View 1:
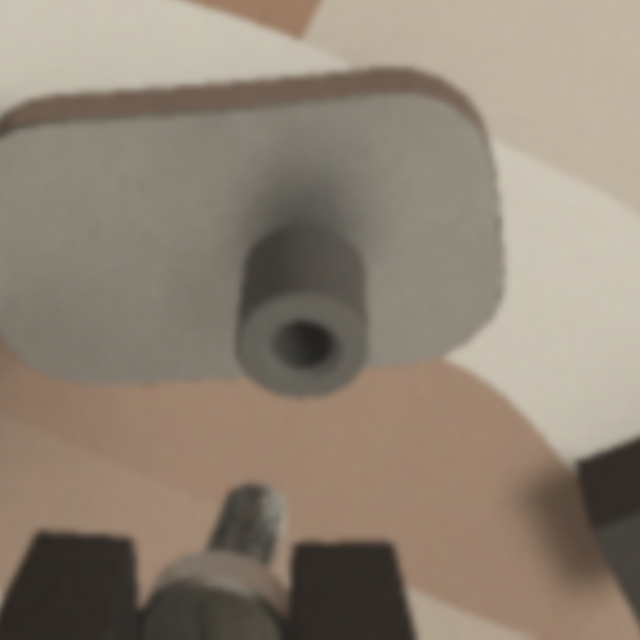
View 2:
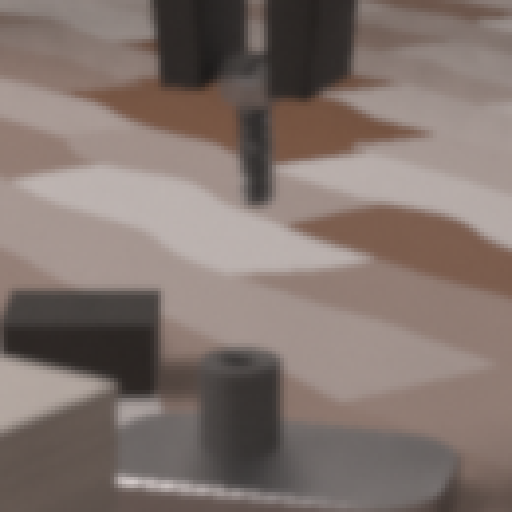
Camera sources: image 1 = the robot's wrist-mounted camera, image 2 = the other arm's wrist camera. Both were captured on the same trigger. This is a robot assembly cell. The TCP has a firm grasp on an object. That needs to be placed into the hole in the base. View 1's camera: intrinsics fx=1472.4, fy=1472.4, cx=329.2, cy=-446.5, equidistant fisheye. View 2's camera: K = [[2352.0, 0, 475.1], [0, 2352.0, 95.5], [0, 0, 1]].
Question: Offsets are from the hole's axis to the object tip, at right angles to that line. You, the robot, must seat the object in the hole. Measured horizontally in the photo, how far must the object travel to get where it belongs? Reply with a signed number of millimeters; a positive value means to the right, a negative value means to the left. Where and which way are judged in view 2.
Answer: -2 mm
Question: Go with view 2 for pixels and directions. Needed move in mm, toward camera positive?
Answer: -3 mm
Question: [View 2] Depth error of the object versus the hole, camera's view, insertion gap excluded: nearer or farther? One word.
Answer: nearer
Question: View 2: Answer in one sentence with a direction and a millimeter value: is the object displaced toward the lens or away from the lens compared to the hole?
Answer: It is displaced 3 mm toward the lens.
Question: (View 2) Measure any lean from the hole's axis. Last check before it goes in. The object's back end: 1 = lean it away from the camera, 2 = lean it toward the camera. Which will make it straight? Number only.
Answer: 1
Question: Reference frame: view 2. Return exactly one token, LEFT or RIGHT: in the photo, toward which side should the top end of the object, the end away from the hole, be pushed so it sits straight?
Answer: RIGHT
